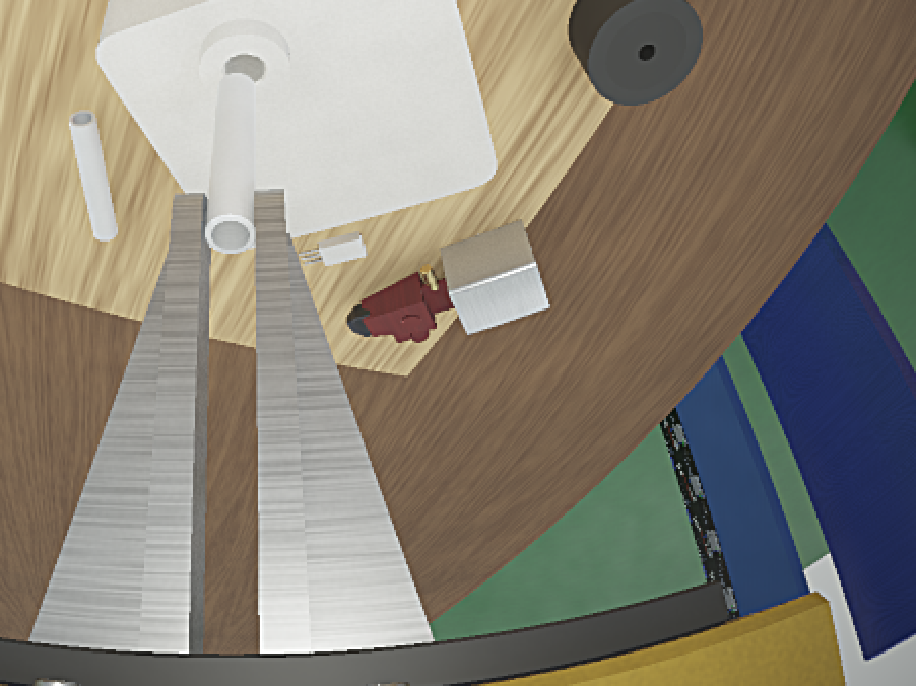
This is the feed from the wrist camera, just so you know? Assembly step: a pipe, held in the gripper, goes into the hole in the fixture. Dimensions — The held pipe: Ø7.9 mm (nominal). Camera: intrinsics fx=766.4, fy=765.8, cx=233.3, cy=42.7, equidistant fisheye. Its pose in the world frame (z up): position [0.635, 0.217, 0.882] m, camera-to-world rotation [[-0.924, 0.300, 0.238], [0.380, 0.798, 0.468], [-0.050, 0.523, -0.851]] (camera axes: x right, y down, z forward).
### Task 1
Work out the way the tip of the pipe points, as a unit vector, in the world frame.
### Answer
[0.07, 0.09, -0.99]
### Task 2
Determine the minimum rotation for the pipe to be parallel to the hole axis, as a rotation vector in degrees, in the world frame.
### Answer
[-11, 4, 0]
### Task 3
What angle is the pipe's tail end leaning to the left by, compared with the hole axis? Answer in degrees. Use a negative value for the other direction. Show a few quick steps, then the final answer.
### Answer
Tip at [236, 90]
30 mm back along its center line: [233, 174]
If it were straight, that would be at [235, 201]
The difference has a component of 2.4 px to the left
At about 5.77 px/mm, that's 2.4 / 5.77 = 0.4 mm
Its tail end leans asin(0.4 / 30) = 1° that way, so its tip points to the right
Answer: +1
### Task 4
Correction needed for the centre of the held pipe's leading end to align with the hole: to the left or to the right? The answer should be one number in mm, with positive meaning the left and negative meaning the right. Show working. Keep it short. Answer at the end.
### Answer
Tip at [236, 90], hole at [244, 71]
Gap along the axis ≈ 5.2 mm
Pushed straight in, it lands at [236, 73]
Its miss has a component of 8.2 px to the left
Scale that way ≈ 4.77 px/mm
Offset = 8.2 / 4.77 = 1.7 mm
Answer: -1.7
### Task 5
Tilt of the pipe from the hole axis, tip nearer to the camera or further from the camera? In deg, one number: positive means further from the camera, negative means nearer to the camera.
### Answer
+12
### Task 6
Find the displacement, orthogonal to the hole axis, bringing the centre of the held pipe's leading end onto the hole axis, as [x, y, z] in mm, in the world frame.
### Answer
[-1.9, 0.0, 0.0]
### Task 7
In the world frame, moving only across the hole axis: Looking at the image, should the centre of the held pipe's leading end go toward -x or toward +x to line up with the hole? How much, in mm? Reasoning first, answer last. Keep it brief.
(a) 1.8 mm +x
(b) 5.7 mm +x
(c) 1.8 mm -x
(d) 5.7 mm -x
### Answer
Move to the right ≈ 1.7 mm, along [-0.93, 0.38, -0.04]
Move further from the camera ≈ -0.7 mm, along [0.38, 0.92, -0.10]
x: 1.7 × -0.93 + -0.7 × 0.38 = -1.8 mm
Answer: c
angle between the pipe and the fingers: 16°
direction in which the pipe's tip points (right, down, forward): [0.02, -0.43, 0.90]
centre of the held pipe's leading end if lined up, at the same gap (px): [245, 87]
